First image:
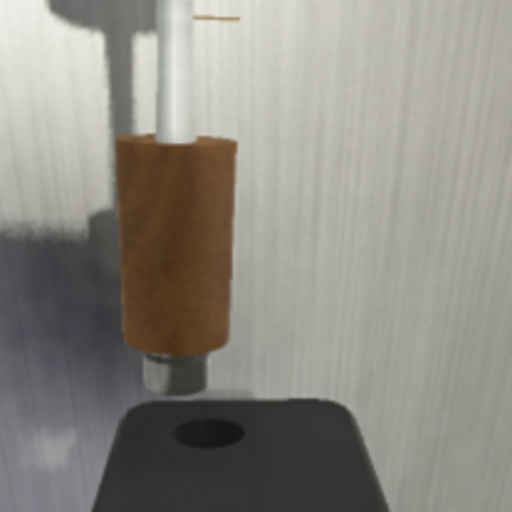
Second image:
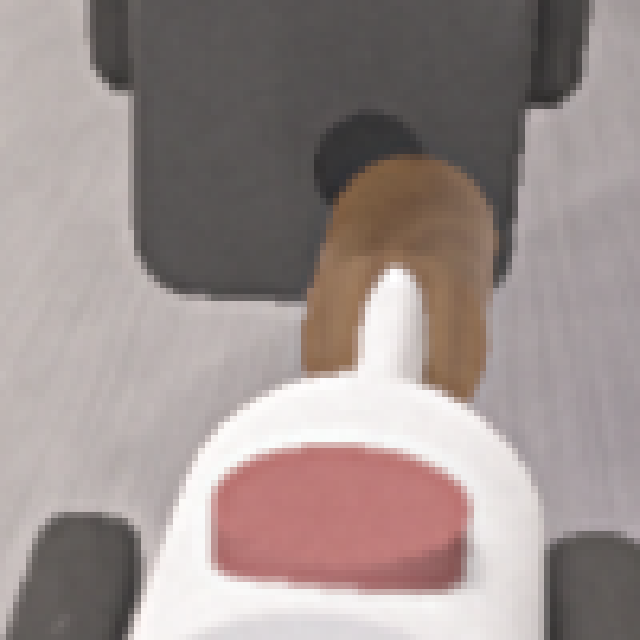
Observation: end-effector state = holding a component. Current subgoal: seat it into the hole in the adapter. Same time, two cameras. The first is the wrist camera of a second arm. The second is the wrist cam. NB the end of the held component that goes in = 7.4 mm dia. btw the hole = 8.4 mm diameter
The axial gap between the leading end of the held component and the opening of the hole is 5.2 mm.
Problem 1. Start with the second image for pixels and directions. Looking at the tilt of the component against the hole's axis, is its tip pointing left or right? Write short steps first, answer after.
Tip at (415, 216)
50 mm back along its center line: (357, 553)
If it were straight, that would be at (407, 559)
The difference has a component of 49.8 px left
At about 20.3 px/mm, that's 49.8 / 20.3 = 2.5 mm
Its tail end leans asin(2.5 / 50) = 3° that way, so its tip points right
Final answer: Right

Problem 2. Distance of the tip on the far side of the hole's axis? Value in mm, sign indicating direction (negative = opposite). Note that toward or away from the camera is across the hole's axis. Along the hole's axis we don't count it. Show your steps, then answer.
The second image: tip at (415, 216), hole at (369, 168)
The first image: tip at (176, 384), hole at (208, 432)
Let g be the gap along the axis, d the offset away from the second image's camera, and s the offset to the right in the second image
s ≈ 3.5 mm
In the second image it looks 3.1 mm out along the axis: 0.31 g + 0.95 d - 0.04 s = 3.1
In the first image it looks 5.5 mm out along the axis: 0.91 g + 0.41 d + 0.01 s = 5.5
Solving: g = 5.2 mm, d = 1.7 mm
Final answer: 1.7

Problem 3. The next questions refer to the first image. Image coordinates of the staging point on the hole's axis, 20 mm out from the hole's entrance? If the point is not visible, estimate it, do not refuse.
(203, 247)

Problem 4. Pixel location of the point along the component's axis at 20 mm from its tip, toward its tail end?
(176, 187)

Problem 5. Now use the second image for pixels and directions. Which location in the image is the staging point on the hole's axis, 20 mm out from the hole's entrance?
(360, 265)

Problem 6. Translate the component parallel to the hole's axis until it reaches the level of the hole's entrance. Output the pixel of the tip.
(416, 193)

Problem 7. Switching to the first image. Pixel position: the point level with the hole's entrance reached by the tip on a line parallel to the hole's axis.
(179, 427)
